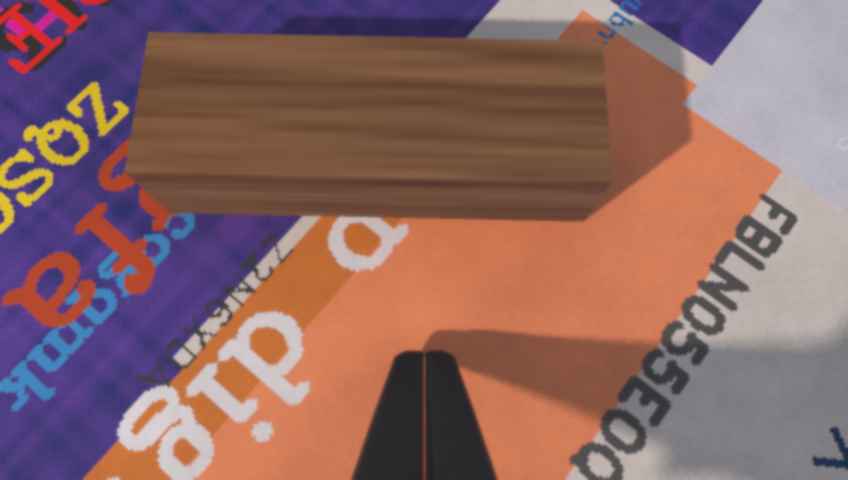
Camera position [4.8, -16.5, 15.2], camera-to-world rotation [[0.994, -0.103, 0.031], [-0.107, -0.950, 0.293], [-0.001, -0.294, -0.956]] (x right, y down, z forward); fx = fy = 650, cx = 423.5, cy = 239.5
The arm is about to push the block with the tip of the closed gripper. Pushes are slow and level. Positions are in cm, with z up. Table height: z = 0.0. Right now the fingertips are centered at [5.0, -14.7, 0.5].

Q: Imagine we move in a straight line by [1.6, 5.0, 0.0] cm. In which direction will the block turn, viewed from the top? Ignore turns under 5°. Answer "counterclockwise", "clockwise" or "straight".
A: counterclockwise

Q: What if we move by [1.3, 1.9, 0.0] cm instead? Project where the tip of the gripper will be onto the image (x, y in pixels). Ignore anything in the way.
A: [470, 269]

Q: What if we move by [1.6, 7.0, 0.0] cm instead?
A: [456, 74]

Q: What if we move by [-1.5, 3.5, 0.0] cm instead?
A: [345, 217]

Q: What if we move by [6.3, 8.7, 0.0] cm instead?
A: [626, 3]

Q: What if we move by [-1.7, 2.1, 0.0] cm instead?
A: [343, 274]
